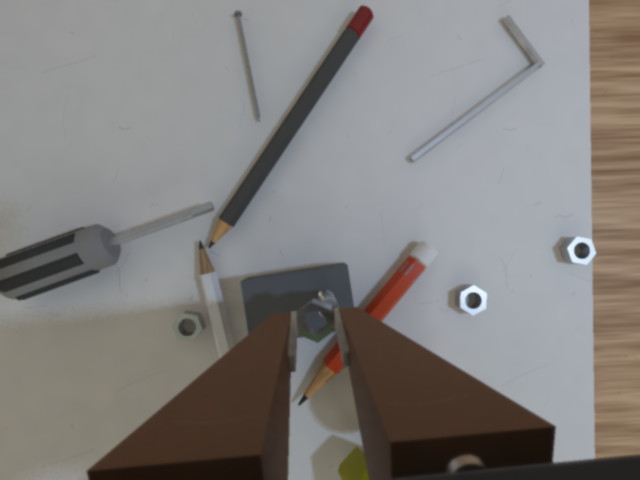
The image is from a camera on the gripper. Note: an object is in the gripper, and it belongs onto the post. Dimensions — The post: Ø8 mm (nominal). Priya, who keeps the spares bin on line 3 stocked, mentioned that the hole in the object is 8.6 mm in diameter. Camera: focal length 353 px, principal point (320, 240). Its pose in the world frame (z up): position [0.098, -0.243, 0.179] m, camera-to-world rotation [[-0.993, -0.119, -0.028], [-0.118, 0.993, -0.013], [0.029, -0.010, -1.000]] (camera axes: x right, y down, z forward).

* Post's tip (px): (328, 308)
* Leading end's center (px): (316, 317)
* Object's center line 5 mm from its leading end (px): (315, 321)
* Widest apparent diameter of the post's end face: 20 px
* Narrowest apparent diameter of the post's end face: 20 px
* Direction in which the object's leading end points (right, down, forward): [0.09, -0.06, 0.99]
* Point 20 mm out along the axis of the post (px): (331, 319)
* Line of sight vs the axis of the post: 11°
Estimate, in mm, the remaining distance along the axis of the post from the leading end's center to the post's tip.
Hard to tell when looking along the axis: probably 0 to 7 mm. A side view would settle it.
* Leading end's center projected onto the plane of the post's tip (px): (316, 316)
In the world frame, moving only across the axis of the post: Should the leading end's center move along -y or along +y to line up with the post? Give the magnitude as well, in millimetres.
-y, 3.4 mm
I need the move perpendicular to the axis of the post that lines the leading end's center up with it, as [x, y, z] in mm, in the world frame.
[-4.2, -3.4, 0.0]
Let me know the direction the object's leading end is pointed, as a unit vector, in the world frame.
[-0.11, -0.08, -0.99]
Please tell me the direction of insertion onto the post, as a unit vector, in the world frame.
[0.00, 0.00, -1.00]
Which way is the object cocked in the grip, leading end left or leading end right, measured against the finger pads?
Right
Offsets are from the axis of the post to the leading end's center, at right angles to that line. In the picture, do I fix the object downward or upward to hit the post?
Fix it upward in the picture.
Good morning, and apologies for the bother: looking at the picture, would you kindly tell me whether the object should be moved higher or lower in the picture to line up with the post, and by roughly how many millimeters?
Higher, by 2.9 mm
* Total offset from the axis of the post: 5.4 mm
